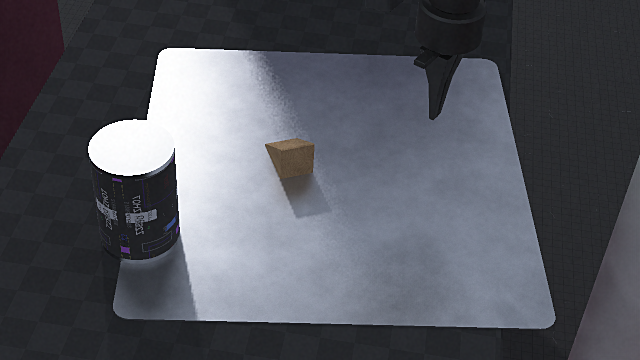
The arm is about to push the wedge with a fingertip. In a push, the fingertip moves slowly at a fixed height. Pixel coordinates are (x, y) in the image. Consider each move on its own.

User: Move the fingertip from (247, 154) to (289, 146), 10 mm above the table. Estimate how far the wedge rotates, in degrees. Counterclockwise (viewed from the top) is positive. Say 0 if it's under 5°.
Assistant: -41

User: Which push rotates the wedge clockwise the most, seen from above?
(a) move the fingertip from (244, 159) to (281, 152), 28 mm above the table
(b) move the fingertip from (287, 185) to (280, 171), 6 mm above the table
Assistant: (b)

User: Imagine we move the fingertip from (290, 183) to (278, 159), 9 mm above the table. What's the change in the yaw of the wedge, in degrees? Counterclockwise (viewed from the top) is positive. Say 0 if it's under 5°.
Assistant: -28

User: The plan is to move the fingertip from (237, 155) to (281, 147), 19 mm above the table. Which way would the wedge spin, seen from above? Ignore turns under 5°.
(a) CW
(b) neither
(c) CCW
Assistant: a

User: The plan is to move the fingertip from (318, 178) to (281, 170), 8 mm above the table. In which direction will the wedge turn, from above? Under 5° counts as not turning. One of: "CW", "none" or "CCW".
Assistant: CW

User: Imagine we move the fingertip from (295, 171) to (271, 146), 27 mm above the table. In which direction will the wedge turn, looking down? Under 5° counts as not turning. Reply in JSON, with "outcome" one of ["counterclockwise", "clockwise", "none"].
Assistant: {"outcome": "clockwise"}
